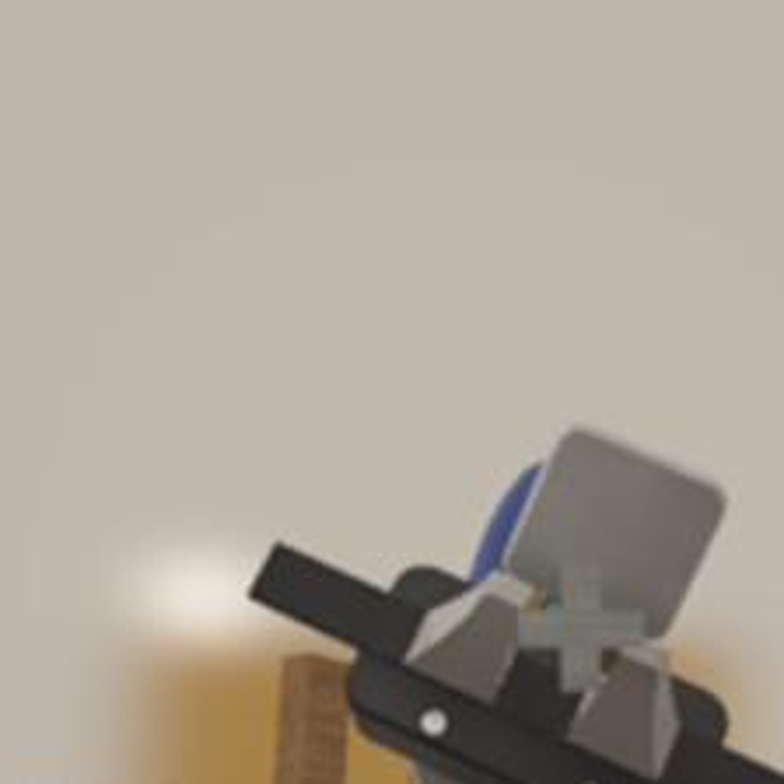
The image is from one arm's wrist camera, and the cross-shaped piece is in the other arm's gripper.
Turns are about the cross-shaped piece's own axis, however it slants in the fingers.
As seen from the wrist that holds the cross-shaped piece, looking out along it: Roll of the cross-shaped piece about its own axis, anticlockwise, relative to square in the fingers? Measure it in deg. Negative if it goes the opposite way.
-24.2
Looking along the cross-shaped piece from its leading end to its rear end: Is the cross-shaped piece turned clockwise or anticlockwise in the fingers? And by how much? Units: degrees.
24.2 degrees anticlockwise
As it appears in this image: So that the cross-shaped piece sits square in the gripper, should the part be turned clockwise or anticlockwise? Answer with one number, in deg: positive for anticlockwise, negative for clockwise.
-24.2
